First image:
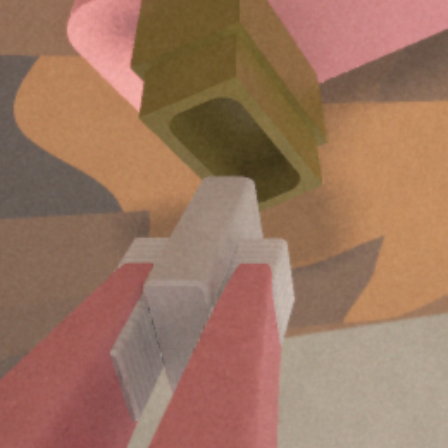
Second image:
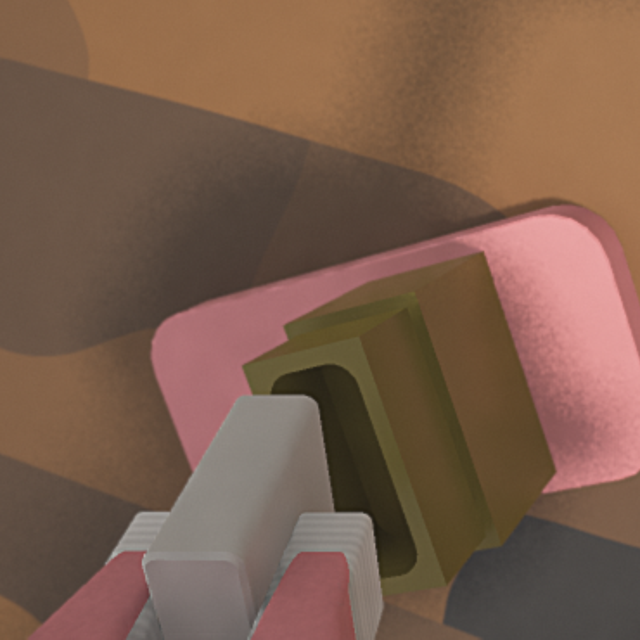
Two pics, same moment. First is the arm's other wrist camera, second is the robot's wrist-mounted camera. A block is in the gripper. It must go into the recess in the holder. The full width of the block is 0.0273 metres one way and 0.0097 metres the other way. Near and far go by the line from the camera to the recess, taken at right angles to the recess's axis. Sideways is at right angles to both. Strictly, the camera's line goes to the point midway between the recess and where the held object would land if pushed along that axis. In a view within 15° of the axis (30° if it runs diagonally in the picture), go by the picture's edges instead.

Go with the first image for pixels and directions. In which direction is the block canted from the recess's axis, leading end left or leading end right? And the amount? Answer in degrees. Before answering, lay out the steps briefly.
Leading end at (237, 232)
20 mm back along its center line: (201, 316)
If it were straight, that would be at (239, 330)
The difference has a component of 38.0 px left
At about 6.46 px/mm, that's 38.0 / 6.46 = 5.9 mm
Its rear end leans asin(5.9 / 20) = 17° that way, so its leading end points right
=> Right, 17°
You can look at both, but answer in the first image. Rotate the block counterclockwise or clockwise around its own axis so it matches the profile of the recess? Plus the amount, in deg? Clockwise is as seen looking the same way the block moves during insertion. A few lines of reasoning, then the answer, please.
Across its leading end, its midline runs from (215, 232) to (260, 232)
Matched to the recess, that would run from (217, 238) to (258, 226)
So it's rolled about 20° clockwise
=> Counterclockwise, 20°
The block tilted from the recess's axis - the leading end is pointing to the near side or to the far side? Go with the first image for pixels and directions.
Far side
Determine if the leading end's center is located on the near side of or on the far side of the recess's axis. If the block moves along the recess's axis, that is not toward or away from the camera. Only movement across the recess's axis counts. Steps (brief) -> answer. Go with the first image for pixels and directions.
The first image: leading end at (237, 232), recess at (239, 154)
The second image: leading end at (292, 483), recess at (343, 475)
Let g be the gap along the axis, d the offset away from the first image's camera, and s the offset to the right in the first image
s ≈ -0.6 mm
In the first image it looks 14.8 mm out along the axis: 0.73 g + 0.68 d = 14.8
In the second image it looks 5.1 mm out along the axis: 0.65 g - 0.61 d + 0.46 s = 5.1
Solving: g = 14.3 mm, d = 6.4 mm
=> Far side
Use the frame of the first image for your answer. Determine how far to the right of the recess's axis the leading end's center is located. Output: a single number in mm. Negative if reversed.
-0.6
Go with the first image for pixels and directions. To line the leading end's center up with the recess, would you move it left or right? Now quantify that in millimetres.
Right, 0.6 mm
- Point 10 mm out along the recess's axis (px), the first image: (240, 193)
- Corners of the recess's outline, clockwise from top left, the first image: (160, 121), (230, 91), (307, 183), (247, 208)
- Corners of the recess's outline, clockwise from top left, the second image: (262, 379), (349, 358), (424, 571), (339, 585)
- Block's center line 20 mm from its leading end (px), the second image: (234, 611)
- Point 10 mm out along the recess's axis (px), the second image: (302, 510)
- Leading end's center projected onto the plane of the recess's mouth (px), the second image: (352, 435)
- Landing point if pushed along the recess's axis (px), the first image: (236, 176)
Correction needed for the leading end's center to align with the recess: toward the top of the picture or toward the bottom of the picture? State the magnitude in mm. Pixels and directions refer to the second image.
Down, 3.5 mm
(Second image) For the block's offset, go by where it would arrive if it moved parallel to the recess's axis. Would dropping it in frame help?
Yes
